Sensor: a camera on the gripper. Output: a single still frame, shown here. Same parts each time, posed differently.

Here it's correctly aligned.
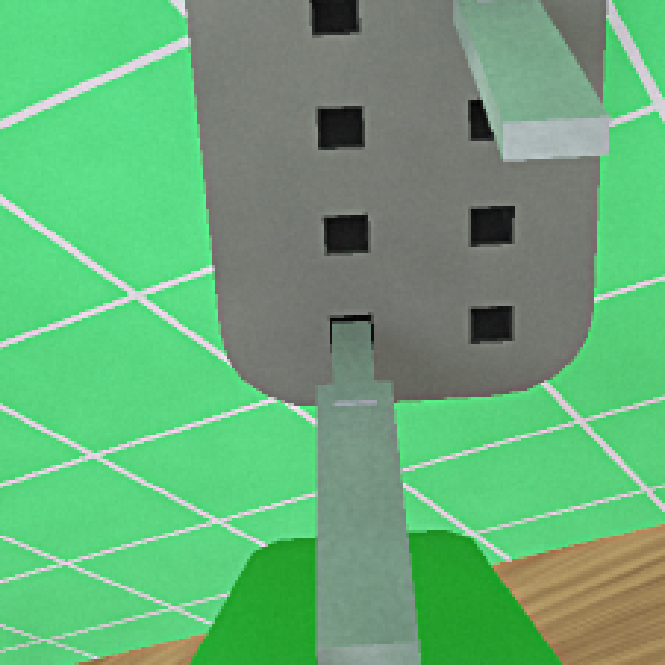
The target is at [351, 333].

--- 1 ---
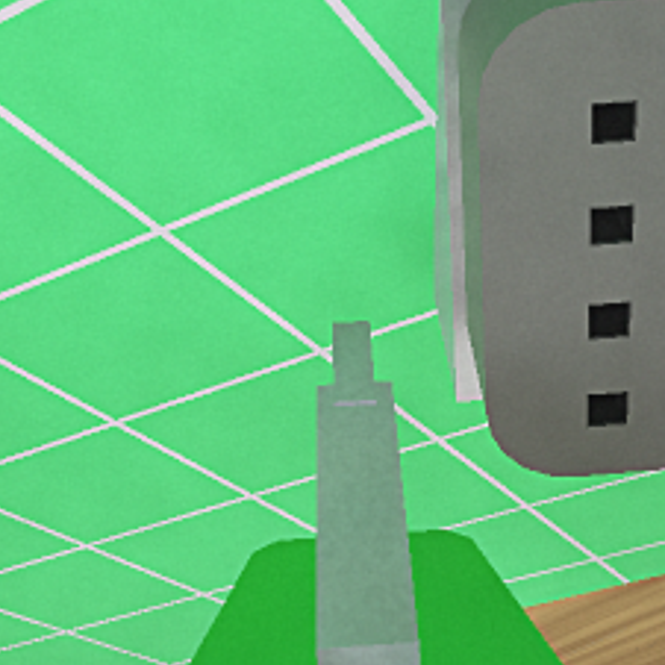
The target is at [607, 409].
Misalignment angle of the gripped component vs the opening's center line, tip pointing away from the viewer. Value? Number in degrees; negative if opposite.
0

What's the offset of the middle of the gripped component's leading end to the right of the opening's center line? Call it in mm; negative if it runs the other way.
-26

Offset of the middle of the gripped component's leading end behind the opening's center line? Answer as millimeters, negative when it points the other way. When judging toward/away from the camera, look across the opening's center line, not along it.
-20

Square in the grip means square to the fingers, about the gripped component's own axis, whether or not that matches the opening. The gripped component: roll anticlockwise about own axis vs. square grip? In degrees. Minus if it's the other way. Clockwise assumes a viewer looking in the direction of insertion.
0

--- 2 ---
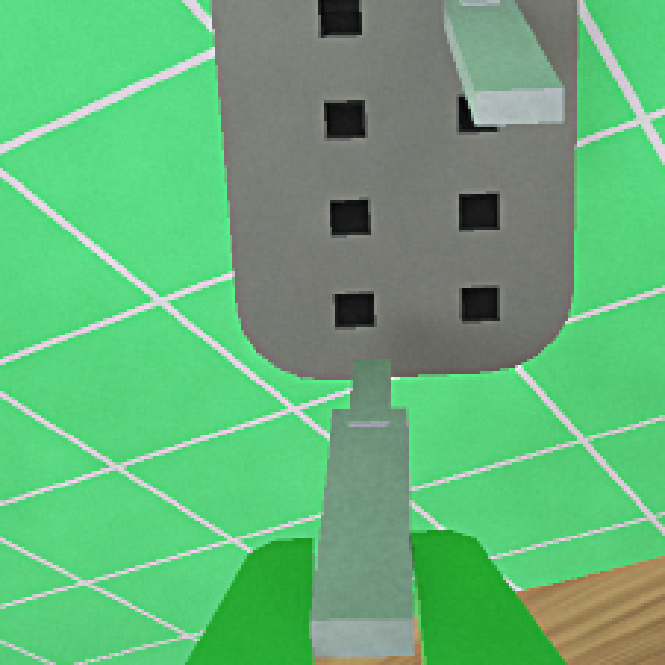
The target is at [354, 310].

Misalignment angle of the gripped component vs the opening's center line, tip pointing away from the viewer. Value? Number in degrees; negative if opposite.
7

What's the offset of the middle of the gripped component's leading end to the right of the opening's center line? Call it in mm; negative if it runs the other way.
2

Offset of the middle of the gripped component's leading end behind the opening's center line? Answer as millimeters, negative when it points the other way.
0

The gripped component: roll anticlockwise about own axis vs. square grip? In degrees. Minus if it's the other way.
0

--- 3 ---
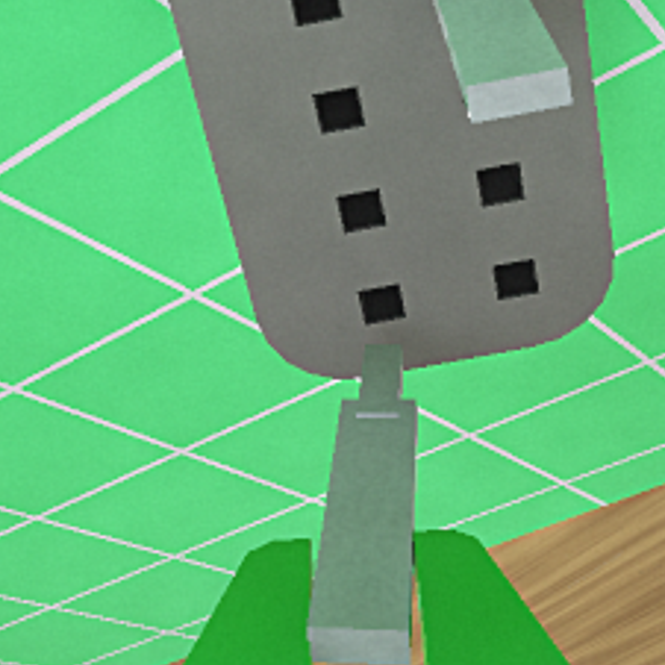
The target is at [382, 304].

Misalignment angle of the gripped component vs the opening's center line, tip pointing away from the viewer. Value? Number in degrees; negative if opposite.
8

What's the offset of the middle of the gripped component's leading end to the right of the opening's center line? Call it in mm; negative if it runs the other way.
0

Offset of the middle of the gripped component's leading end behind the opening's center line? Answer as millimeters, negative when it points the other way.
4

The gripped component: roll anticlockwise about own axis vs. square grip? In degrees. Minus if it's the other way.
0

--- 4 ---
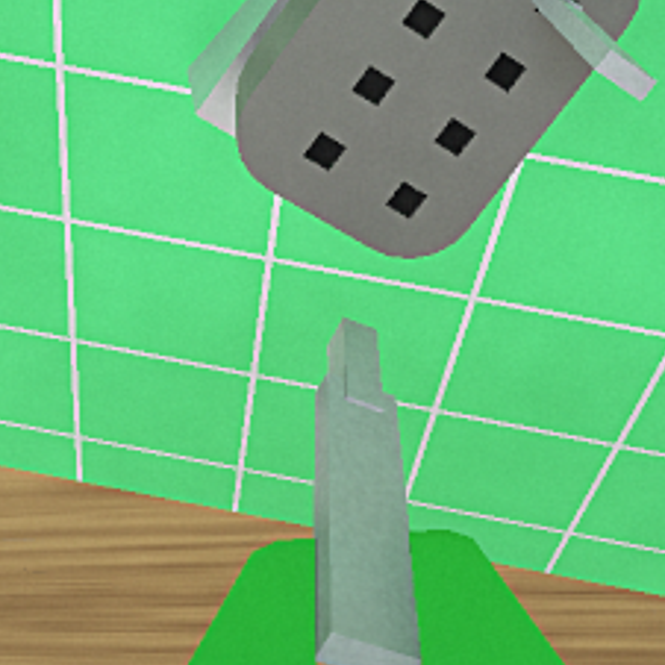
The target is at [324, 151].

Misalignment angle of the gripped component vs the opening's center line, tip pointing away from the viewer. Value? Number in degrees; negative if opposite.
-2

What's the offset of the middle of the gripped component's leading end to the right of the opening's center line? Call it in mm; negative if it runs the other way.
-1

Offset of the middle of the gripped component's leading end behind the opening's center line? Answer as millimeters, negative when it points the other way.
1

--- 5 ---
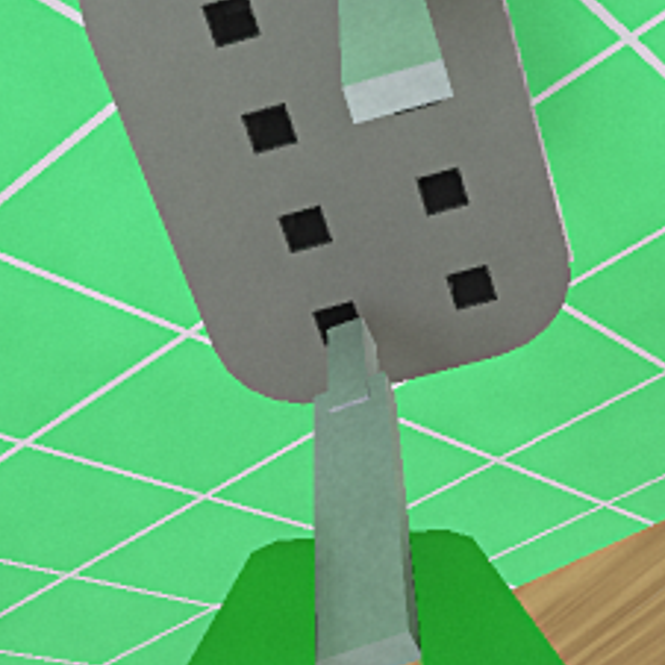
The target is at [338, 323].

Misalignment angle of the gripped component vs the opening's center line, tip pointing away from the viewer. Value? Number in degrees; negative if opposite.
-1

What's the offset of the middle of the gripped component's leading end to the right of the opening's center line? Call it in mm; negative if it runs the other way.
1

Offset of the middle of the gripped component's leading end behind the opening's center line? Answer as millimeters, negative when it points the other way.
0

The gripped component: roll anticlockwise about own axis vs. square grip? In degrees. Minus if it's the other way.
20

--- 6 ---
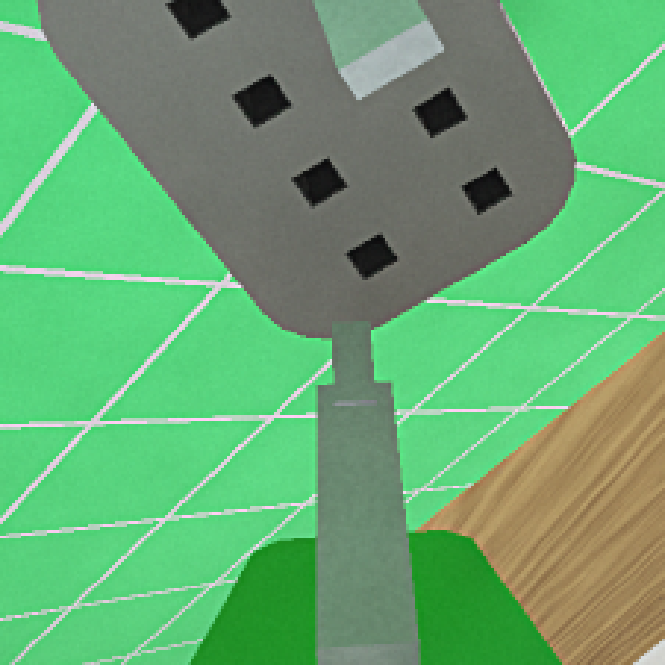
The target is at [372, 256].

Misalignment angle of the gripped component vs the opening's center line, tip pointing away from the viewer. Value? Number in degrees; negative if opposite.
6

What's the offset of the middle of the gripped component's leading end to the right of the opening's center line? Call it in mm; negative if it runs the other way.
-5

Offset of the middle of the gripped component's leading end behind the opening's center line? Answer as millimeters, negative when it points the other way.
2

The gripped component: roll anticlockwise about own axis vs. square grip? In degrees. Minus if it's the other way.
0

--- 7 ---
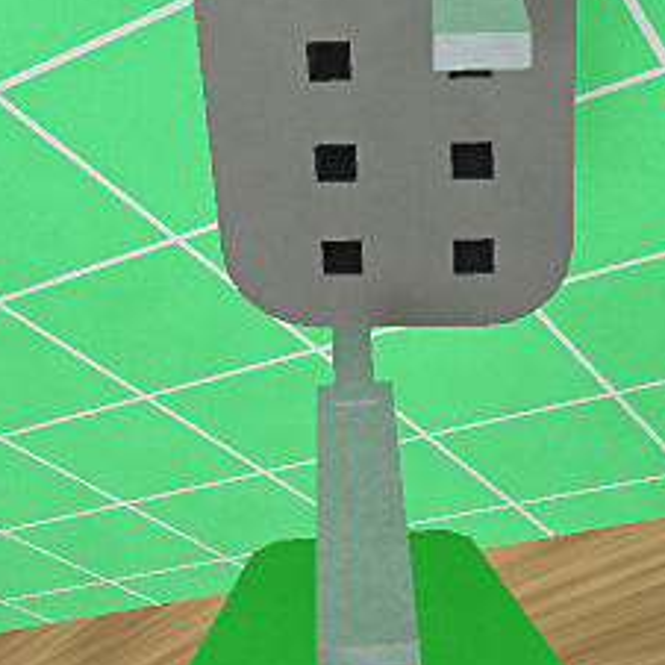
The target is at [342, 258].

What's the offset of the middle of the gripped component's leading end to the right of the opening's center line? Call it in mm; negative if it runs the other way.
2

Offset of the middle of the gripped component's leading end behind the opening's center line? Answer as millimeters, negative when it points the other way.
3

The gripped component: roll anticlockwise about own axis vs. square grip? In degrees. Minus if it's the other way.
0
